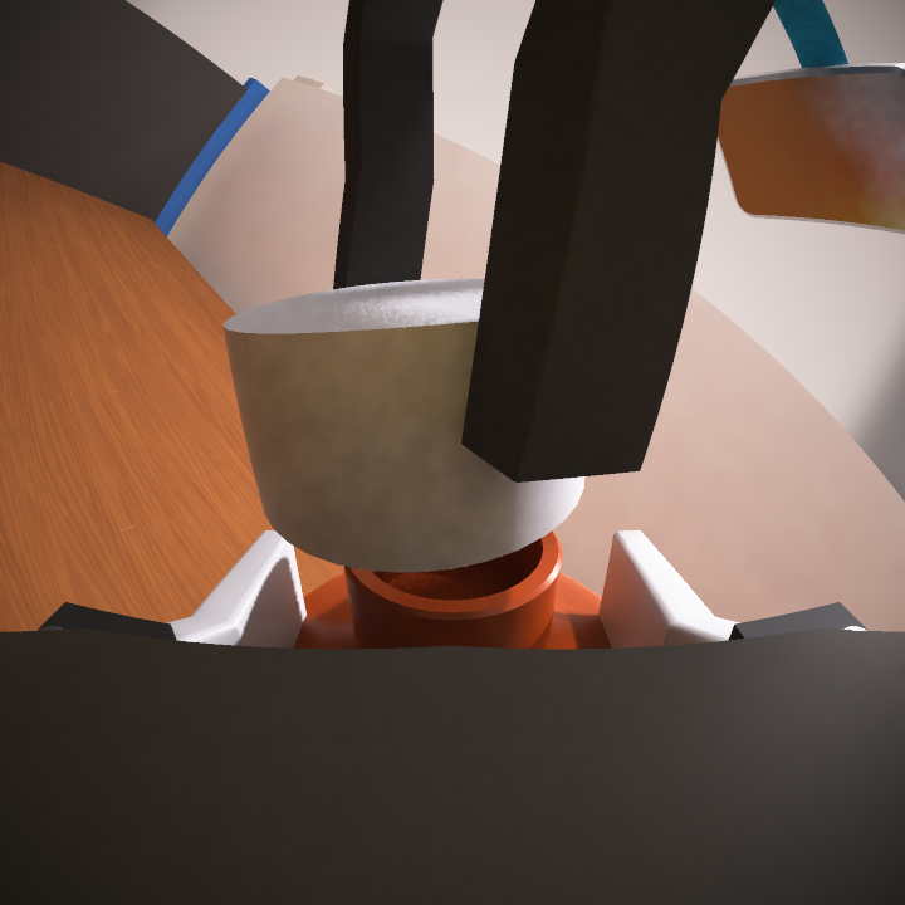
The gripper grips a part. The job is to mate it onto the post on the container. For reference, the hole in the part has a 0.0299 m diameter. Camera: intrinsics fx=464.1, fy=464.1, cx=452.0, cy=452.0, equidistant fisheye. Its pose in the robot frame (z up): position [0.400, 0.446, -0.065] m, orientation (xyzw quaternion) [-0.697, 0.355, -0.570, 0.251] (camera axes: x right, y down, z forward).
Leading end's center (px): [421, 469]
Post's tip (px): [452, 541]
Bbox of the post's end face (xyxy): [346, 492, 558, 611]
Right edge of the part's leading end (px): [577, 460]
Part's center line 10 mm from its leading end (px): [414, 379]
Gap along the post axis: 13 mm
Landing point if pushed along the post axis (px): [424, 564]
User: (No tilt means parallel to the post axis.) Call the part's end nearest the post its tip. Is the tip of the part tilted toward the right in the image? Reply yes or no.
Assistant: yes
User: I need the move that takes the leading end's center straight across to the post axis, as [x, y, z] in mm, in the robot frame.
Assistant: [5.4, -1.6, 2.5]
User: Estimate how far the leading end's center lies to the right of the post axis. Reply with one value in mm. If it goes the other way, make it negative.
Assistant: -3
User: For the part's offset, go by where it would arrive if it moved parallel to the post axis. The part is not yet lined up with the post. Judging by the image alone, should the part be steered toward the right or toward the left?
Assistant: Toward the right
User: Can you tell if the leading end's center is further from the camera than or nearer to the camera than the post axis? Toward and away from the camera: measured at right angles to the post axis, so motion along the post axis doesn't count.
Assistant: Nearer
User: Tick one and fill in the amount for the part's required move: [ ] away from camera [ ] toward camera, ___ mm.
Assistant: Away from camera, 5 mm
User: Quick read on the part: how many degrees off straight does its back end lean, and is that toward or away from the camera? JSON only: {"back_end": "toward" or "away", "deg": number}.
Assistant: {"back_end": "toward", "deg": 3}
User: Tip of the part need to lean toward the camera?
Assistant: Yes
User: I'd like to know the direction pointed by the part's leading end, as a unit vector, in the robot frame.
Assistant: [0.24, -0.62, -0.75]
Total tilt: 4°
